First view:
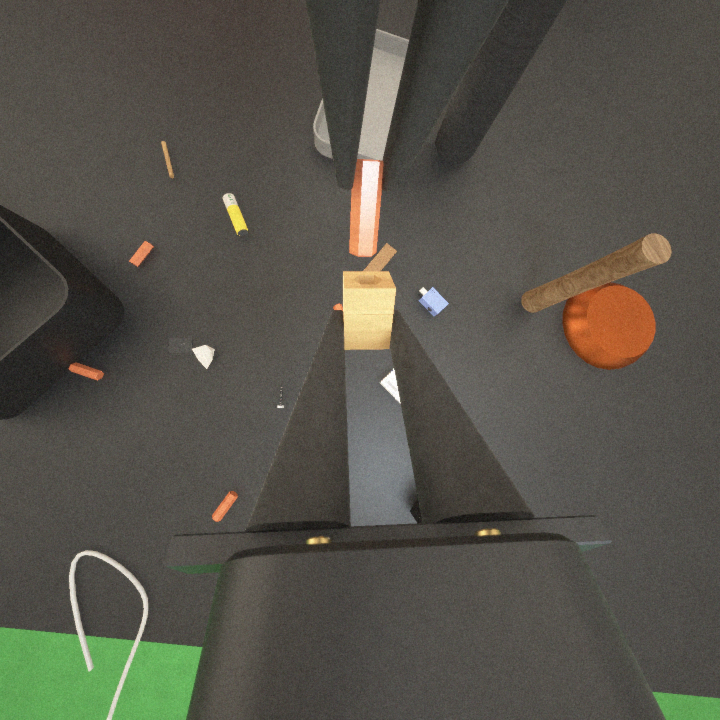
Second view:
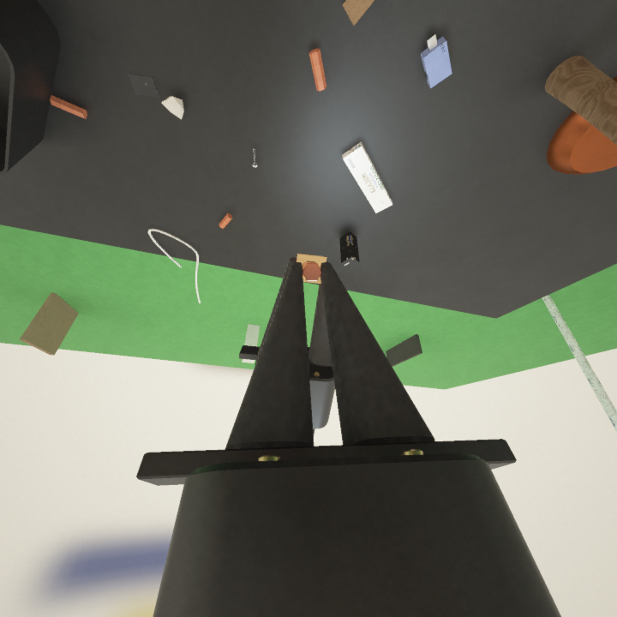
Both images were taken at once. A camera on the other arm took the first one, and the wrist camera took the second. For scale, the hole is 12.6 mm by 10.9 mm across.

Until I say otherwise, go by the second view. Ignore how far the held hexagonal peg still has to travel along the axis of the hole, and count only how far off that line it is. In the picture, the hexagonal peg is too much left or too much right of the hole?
Too much left

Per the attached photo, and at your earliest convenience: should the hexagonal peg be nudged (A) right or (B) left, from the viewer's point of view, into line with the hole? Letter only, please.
A

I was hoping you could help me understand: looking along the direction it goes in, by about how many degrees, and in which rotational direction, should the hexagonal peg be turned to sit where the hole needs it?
5.9° clockwise

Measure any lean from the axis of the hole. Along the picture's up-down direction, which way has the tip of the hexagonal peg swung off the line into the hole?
Downward

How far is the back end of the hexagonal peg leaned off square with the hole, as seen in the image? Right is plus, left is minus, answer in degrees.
2.0°

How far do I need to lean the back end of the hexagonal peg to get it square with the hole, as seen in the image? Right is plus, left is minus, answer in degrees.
-2.0°
